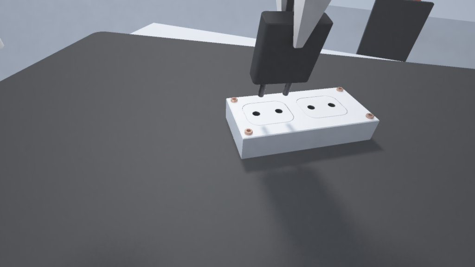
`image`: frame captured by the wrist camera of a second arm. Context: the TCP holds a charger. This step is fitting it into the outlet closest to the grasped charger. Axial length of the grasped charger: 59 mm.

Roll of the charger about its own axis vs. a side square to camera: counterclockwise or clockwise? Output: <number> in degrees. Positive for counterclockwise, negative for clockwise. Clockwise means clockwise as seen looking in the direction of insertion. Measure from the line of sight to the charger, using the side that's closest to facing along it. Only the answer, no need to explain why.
+28
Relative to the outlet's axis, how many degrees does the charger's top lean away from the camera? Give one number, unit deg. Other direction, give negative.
-12
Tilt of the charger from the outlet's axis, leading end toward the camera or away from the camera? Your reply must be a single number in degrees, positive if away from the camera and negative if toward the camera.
+12
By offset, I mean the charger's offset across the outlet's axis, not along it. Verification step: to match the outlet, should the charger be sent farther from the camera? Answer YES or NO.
YES
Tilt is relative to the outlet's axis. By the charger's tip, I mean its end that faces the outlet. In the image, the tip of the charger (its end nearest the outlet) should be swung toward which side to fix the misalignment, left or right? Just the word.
right
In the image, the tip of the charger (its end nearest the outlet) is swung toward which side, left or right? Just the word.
left
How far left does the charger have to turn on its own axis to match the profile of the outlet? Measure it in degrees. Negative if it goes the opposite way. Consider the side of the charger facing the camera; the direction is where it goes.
-2
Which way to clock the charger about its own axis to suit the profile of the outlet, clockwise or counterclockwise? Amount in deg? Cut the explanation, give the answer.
counterclockwise, 2 degrees
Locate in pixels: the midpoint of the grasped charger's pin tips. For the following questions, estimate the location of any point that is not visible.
(272, 95)
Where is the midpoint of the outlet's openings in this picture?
(267, 112)
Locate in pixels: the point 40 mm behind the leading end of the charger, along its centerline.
(288, 47)
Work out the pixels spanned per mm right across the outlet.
1.3
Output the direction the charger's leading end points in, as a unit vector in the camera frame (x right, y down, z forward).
[-0.11, 0.61, 0.79]
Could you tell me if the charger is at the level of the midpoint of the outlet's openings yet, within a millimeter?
no
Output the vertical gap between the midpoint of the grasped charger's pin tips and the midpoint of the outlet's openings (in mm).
18.7 mm
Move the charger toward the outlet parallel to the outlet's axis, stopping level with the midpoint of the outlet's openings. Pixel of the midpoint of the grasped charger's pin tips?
(269, 115)
